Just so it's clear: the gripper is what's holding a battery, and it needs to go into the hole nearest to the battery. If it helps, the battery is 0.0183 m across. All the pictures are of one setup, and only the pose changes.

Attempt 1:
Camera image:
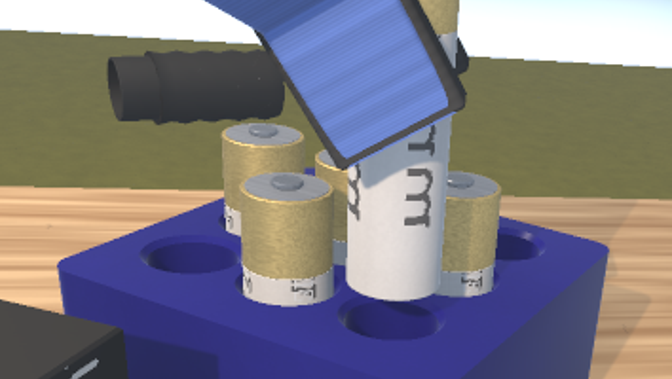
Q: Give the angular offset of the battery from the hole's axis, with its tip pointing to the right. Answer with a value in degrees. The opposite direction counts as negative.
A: 0

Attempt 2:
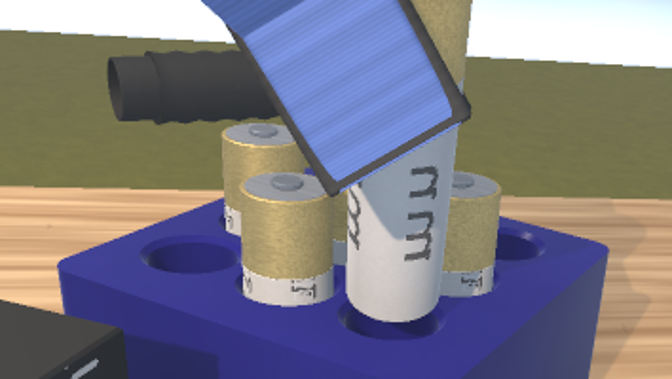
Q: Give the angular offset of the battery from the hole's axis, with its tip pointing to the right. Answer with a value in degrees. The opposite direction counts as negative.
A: -1

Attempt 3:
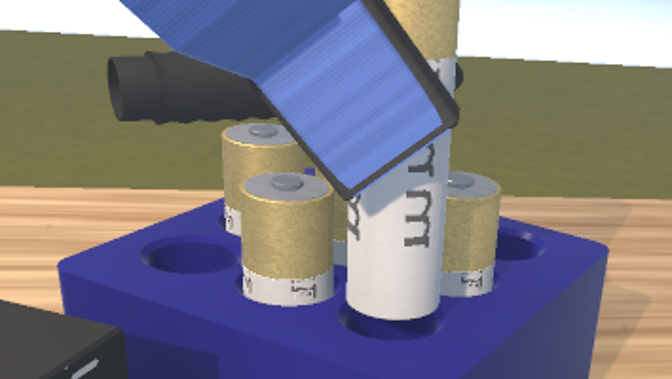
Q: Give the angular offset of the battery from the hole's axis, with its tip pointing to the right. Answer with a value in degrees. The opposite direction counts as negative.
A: 0

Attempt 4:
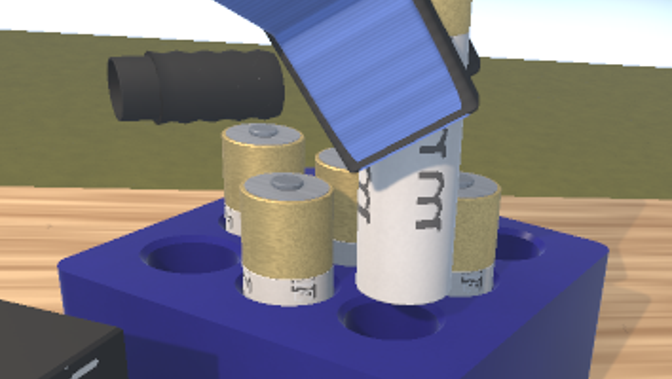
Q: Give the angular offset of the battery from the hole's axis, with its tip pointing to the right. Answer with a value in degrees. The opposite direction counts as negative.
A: 0

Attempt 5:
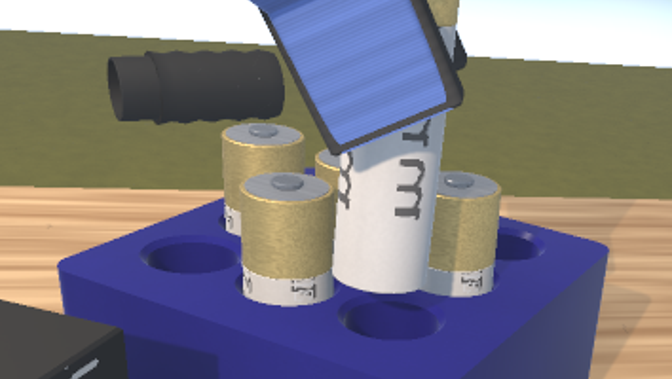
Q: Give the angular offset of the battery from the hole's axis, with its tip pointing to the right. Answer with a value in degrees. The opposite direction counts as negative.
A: -3

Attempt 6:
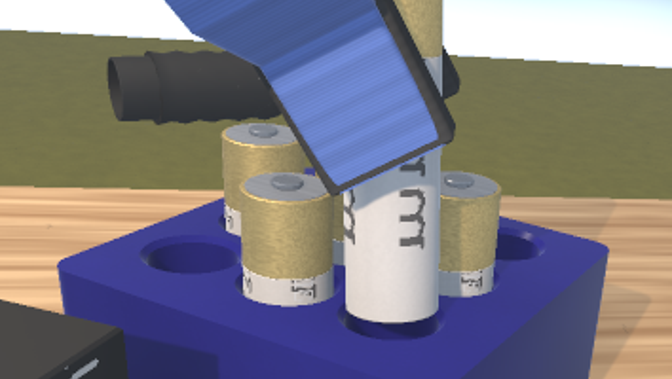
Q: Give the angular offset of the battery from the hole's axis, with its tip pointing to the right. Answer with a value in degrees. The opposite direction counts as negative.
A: 3

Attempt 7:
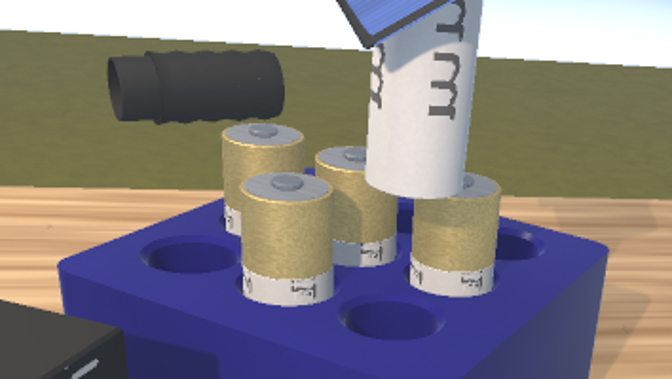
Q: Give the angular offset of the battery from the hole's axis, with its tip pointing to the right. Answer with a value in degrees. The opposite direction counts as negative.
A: -2

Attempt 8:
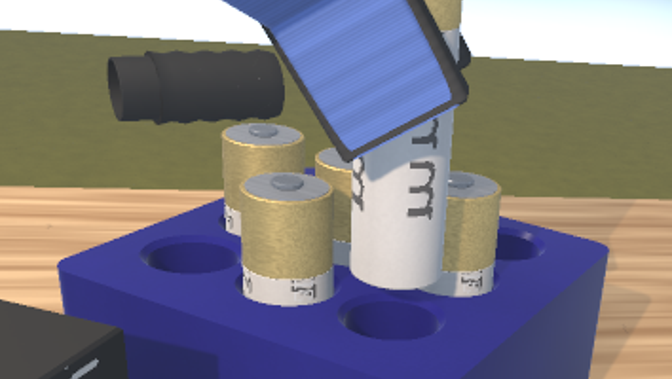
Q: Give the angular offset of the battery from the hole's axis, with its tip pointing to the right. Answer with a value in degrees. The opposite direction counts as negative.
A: 0
